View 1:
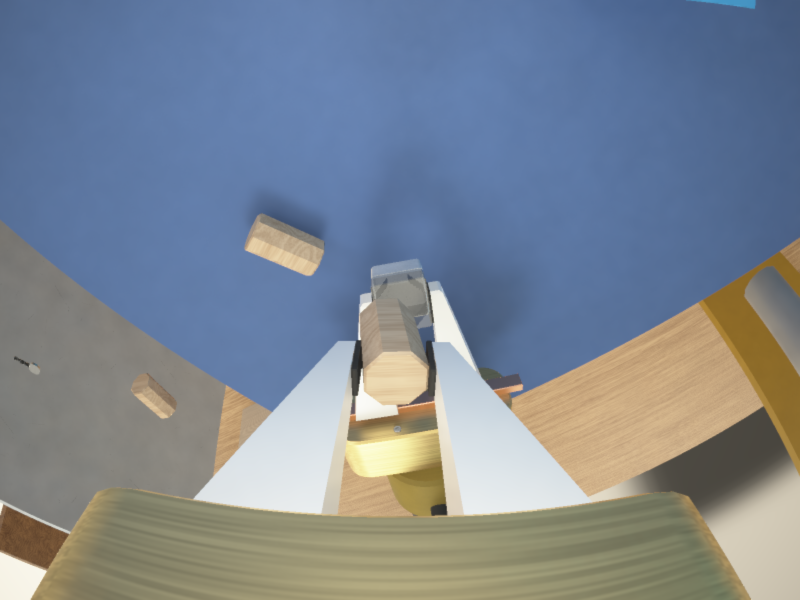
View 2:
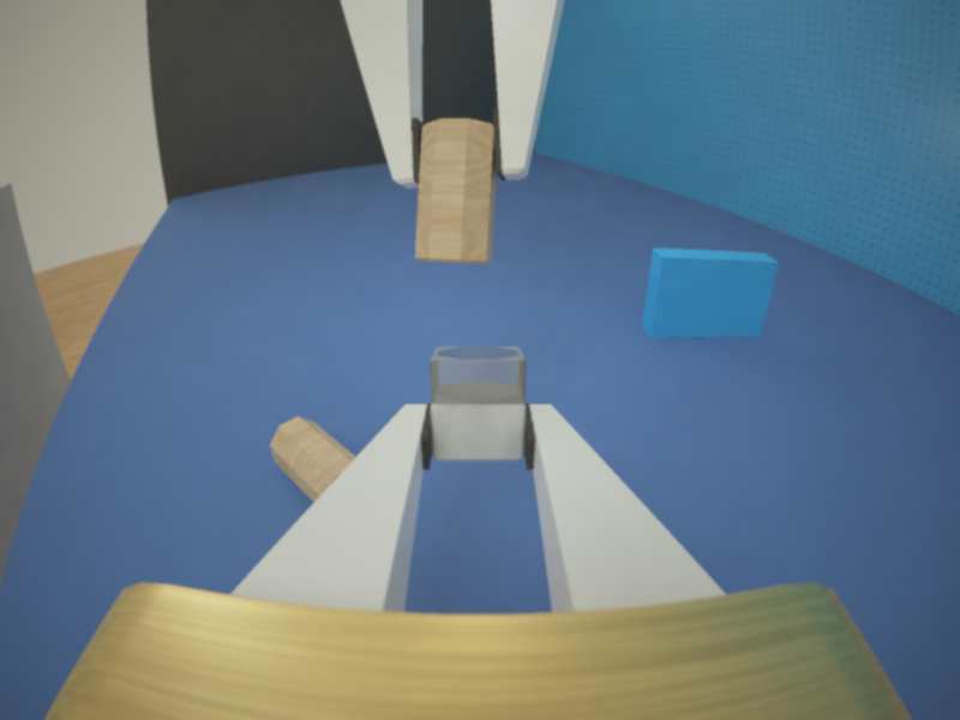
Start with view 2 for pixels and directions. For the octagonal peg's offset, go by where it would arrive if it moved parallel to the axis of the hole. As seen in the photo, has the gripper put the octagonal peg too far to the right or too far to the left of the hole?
It has put it too far to the left.

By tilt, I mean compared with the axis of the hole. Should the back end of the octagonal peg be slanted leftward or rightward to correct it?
It should be slanted leftward.

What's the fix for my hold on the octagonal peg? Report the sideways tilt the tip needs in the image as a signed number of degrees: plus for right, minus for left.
3°

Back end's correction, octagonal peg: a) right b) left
b

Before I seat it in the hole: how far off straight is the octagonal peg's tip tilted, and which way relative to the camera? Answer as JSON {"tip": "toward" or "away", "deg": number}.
{"tip": "away", "deg": 2}

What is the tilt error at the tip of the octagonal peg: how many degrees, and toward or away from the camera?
2° away from the camera

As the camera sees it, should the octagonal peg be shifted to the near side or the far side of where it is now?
the near side

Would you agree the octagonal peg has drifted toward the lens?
No
